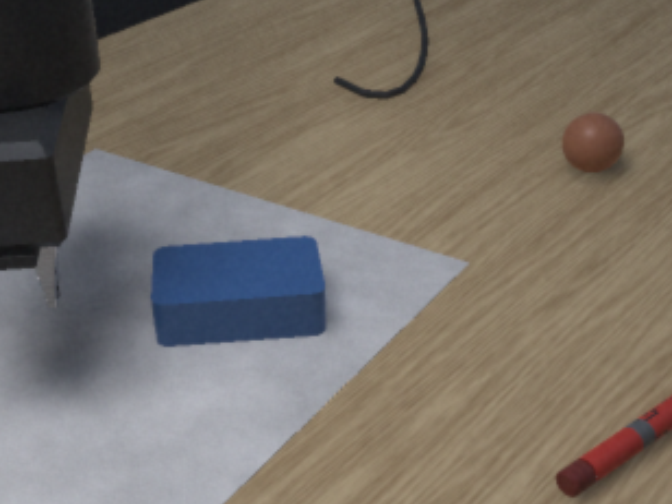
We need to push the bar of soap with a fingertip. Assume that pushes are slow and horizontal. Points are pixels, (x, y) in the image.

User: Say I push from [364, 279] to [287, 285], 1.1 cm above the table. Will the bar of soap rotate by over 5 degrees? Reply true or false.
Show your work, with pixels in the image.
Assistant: In the image, it goes mostly left.
The center of mass is at [238, 289].
The push's line passes through the center of mass.
Pushing left, through the center of mass, slides it with almost no turn.
Answer: false
